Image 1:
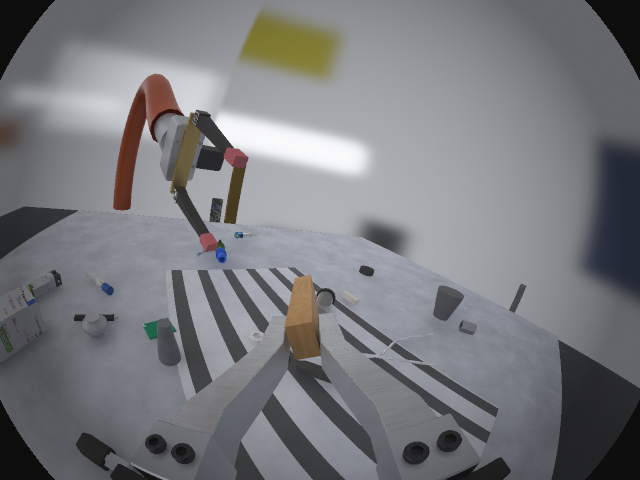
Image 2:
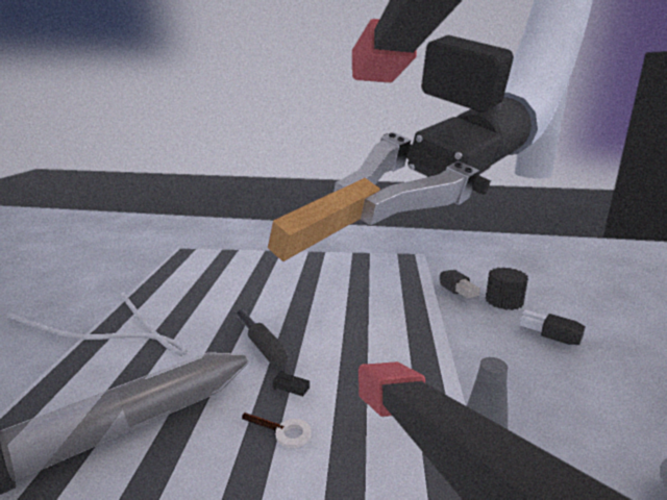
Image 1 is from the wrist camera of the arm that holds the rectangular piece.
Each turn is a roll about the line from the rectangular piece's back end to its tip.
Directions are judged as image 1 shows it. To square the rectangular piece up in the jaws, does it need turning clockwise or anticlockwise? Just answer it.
clockwise
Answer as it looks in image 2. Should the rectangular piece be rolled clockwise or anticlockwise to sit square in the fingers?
anticlockwise
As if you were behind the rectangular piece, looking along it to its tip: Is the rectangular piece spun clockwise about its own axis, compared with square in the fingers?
no
